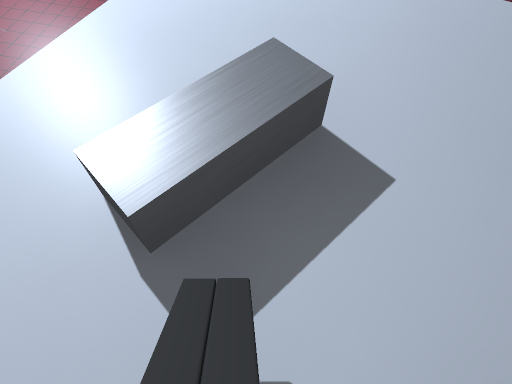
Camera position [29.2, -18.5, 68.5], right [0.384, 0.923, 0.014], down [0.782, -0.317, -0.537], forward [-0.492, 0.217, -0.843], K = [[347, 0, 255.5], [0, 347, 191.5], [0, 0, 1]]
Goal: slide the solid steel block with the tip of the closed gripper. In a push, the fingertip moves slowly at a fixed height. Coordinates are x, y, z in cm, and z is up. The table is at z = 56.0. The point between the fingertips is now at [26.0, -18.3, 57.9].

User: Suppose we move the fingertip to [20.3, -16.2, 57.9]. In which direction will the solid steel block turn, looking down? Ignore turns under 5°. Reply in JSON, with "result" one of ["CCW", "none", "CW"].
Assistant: {"result": "CW"}
